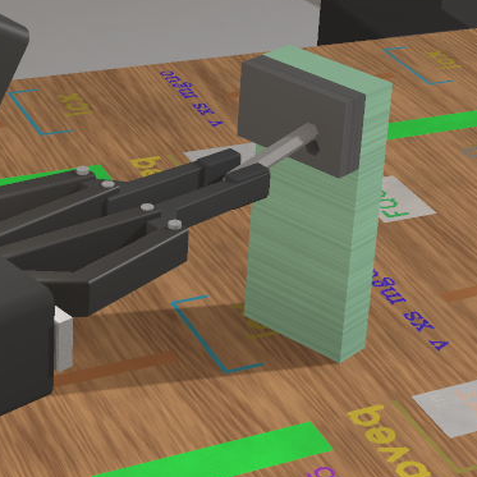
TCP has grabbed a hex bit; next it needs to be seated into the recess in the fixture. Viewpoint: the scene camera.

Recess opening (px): (312, 147)
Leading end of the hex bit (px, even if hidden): (311, 130)
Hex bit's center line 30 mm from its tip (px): (273, 155)
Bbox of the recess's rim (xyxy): [305, 138, 319, 155]
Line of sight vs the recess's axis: 44°
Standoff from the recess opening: 0.19 cm
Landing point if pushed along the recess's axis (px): (314, 129)

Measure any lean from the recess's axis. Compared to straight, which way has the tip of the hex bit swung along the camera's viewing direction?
Away from the camera

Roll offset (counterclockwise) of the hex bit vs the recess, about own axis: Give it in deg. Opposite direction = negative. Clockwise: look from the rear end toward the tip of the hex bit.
0

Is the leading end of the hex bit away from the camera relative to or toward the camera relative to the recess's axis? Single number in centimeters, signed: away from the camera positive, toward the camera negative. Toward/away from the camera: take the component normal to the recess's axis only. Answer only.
-0.49

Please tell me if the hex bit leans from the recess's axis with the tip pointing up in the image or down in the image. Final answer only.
Up

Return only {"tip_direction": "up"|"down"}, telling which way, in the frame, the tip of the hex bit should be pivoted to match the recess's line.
{"tip_direction": "down"}
